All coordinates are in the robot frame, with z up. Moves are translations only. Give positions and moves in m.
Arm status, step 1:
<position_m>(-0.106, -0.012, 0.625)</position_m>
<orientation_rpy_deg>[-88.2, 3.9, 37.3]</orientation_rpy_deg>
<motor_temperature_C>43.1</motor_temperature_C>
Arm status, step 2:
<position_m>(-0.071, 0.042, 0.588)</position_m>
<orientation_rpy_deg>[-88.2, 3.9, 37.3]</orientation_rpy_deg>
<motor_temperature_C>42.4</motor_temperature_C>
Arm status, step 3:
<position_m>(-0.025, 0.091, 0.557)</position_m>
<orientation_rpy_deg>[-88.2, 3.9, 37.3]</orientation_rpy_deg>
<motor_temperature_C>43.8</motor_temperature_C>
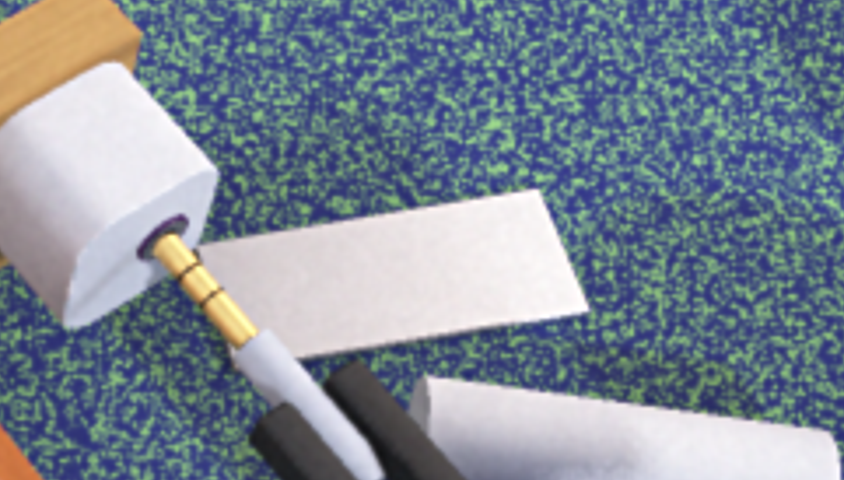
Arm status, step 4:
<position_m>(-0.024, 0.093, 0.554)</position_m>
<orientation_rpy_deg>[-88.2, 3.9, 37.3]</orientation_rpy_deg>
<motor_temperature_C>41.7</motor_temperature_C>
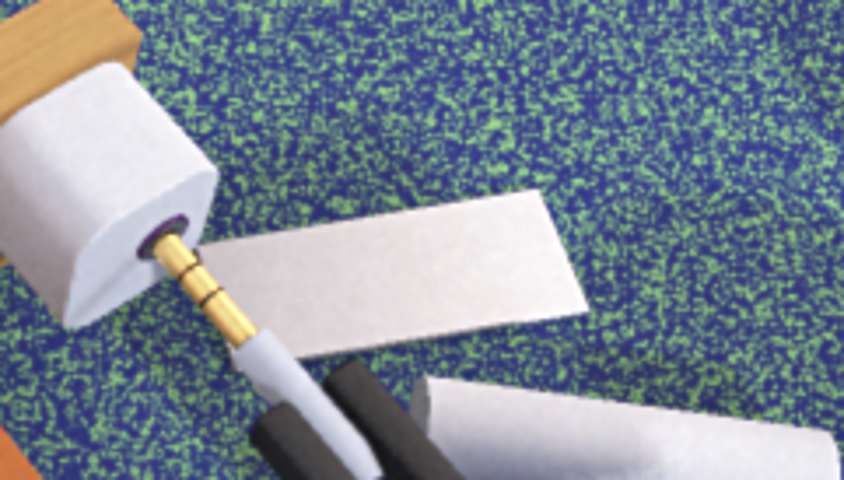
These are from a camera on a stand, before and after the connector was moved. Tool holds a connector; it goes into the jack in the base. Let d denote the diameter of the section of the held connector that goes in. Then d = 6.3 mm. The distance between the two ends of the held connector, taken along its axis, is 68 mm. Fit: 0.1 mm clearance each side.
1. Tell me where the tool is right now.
(-0.024, 0.093, 0.554)

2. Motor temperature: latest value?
41.7 C
